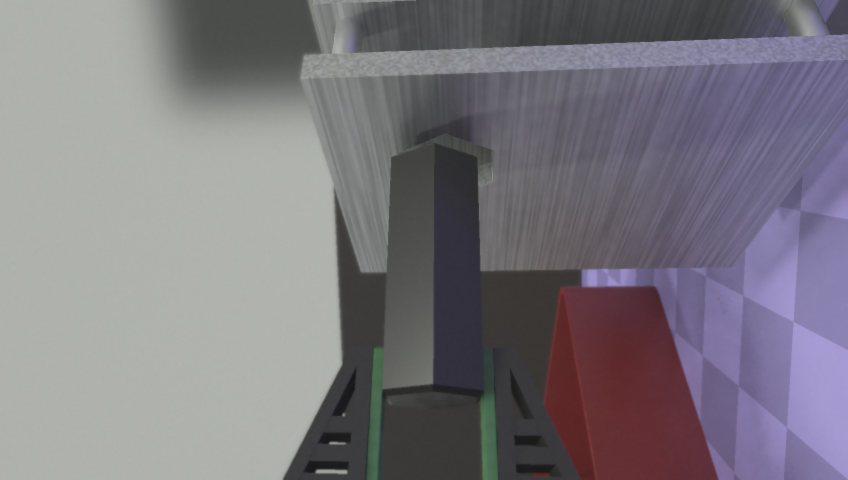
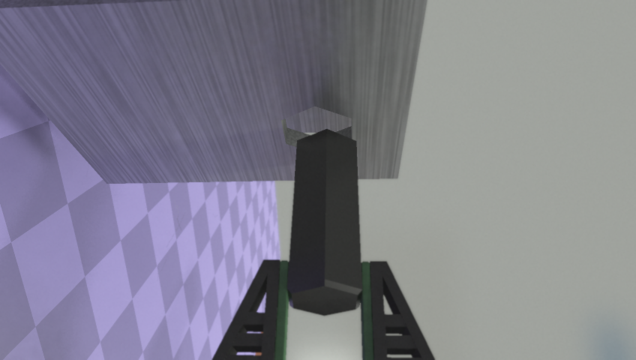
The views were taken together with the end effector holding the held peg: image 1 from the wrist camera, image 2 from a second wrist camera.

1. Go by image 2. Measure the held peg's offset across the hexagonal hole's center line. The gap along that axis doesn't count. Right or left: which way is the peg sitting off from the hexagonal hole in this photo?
right
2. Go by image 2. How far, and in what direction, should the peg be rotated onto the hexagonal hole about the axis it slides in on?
3 degrees counterclockwise
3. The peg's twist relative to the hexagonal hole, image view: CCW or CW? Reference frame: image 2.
CW
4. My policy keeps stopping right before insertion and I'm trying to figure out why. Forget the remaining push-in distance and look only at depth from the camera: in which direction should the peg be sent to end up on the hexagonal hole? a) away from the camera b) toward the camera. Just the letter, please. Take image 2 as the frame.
b
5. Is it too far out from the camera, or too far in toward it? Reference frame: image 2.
Too far out from the camera, 4 mm.
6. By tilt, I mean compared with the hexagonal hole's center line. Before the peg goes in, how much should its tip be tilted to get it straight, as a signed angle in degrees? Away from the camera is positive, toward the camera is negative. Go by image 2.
-7°
